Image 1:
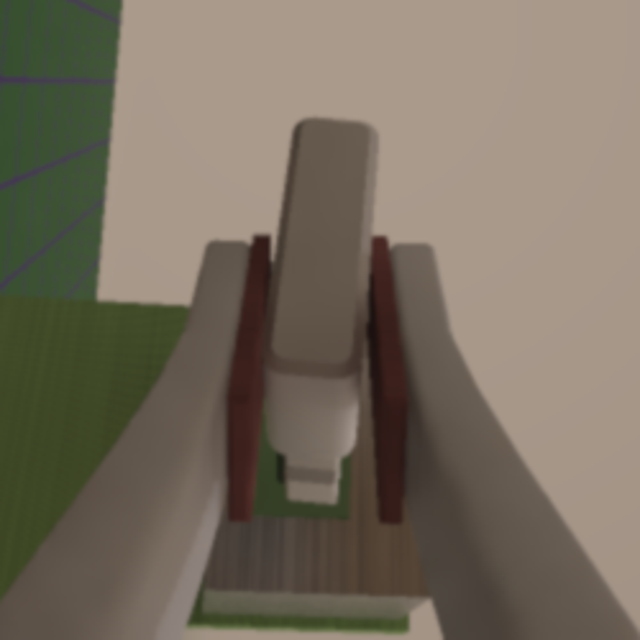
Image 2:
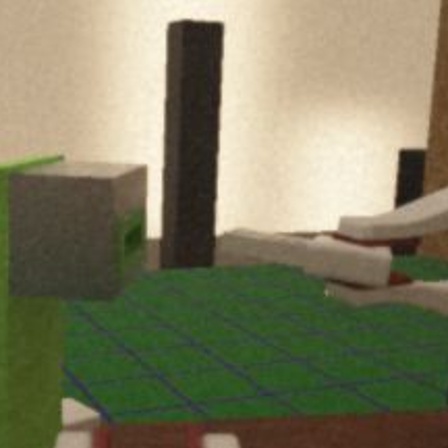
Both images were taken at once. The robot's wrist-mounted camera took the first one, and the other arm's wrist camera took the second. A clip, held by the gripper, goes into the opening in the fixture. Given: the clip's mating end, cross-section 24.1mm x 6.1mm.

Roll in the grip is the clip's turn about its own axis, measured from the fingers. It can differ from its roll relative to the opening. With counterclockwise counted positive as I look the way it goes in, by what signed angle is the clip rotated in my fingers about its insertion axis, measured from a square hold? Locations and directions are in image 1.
-4.8°
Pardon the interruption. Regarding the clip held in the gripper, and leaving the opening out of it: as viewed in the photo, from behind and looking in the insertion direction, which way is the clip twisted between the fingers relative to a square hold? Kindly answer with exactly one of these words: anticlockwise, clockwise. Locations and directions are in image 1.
clockwise
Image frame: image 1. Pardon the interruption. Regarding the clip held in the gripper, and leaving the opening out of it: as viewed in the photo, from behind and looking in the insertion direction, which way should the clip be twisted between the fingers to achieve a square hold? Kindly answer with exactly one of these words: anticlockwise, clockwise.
anticlockwise
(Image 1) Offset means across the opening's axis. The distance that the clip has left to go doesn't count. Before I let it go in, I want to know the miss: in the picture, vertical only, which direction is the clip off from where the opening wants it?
Down
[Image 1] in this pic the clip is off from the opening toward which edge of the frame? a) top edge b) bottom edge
b
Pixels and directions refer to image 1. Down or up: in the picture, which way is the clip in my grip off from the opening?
down
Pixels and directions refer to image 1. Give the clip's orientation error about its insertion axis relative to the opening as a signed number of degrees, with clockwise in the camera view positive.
4.8°
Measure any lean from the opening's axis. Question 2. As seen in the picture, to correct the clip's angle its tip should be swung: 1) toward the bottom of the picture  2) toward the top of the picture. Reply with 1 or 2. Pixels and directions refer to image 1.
2
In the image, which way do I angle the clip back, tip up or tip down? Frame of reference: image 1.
Tip up
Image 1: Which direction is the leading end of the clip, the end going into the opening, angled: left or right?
right
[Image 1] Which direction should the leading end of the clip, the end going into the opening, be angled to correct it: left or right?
left
